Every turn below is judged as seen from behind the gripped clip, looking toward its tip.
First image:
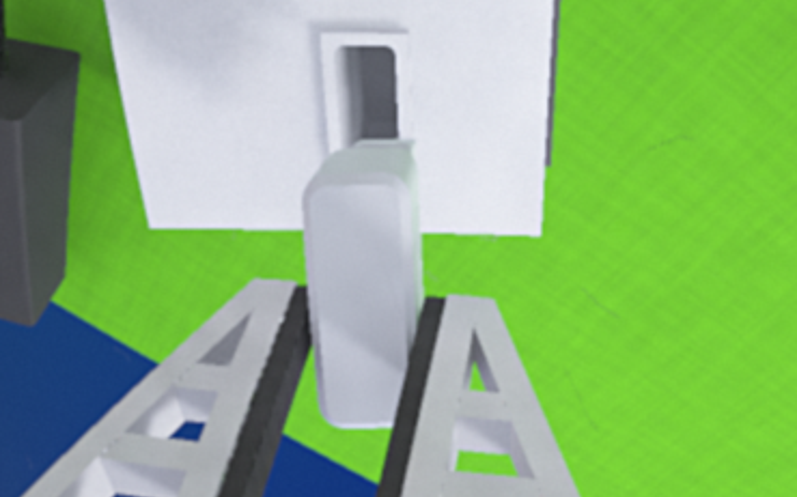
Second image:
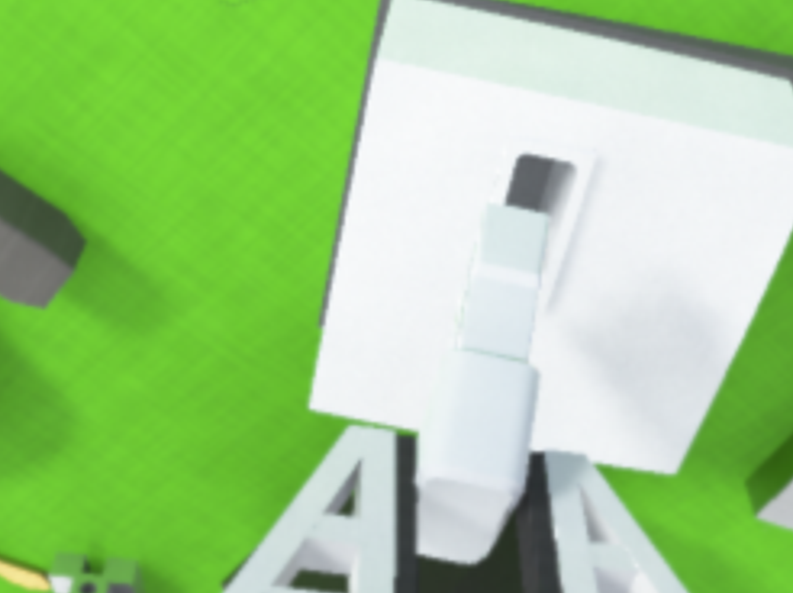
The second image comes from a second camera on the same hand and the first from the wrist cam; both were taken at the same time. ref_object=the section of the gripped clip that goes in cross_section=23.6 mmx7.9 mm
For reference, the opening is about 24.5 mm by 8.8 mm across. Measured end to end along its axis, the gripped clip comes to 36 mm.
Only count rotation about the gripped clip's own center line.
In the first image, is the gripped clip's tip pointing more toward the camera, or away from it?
Away
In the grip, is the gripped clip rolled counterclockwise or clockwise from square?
Counterclockwise
